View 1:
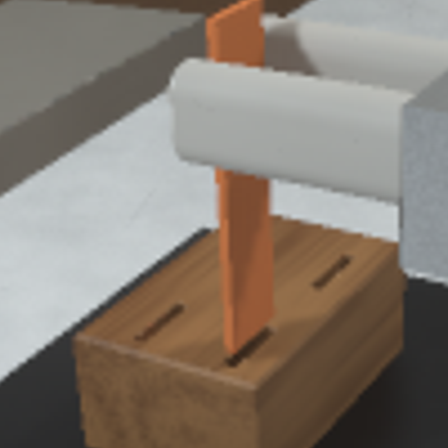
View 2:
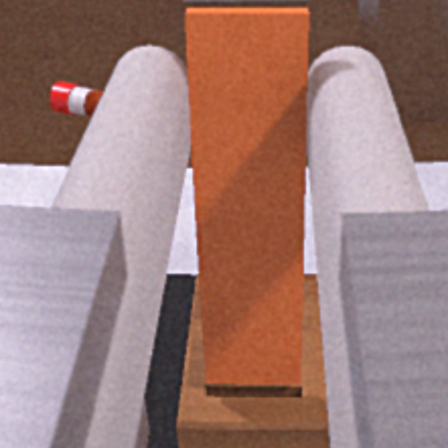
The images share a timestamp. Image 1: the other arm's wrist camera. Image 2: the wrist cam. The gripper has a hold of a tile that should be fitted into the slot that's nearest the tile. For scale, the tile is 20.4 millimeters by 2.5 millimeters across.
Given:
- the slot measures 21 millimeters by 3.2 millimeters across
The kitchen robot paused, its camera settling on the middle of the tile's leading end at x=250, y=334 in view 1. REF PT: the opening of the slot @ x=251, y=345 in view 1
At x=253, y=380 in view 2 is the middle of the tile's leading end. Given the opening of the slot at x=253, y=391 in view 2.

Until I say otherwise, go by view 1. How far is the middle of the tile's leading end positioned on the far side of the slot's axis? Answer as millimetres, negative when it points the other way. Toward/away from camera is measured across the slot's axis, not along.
0
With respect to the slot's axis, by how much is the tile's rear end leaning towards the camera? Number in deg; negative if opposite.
0
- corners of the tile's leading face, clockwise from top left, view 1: x=225, y=351, x=266, y=314, x=274, y=317, x=234, y=354
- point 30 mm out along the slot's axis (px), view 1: x=246, y=239
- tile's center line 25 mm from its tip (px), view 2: x=251, y=295
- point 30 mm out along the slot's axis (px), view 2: x=251, y=289
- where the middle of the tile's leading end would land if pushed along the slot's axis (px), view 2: x=253, y=391
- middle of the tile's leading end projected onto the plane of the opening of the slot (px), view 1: x=251, y=345
